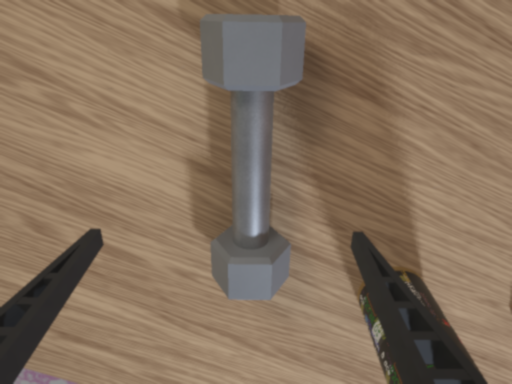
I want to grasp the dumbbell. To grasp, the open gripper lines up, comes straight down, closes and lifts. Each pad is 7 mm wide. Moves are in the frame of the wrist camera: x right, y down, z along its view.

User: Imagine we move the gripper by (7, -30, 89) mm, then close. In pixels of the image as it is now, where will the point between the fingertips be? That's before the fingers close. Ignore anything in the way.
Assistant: (250, 170)

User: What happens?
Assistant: It's held firmly, and lifts cleanly.

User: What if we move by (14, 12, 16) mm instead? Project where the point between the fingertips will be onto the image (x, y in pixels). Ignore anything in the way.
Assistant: (264, 262)

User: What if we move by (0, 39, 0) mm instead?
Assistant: (227, 343)
